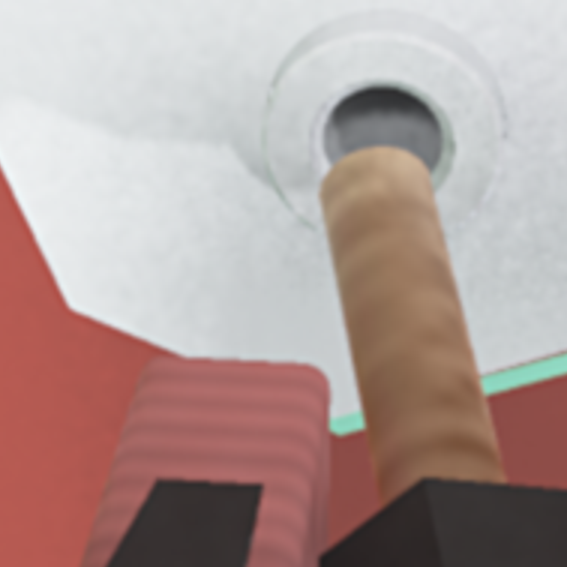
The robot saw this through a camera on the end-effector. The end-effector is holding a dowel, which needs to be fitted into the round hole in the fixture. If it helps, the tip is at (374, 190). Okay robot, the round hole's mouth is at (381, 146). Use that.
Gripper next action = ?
Swing the dowel's rear end 14° left and 14° towards the camera, pivoting on its tip. Shift the dowel 0.9 mm away from the camera. Then push it straight in.
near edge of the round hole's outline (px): (389, 91)
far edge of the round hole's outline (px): (373, 199)
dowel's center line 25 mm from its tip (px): (442, 488)
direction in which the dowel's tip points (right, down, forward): [-0.11, -0.65, 0.75]
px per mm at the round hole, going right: 15.3
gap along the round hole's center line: 8.4 mm
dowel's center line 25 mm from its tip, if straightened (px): (344, 396)
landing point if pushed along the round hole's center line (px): (383, 133)
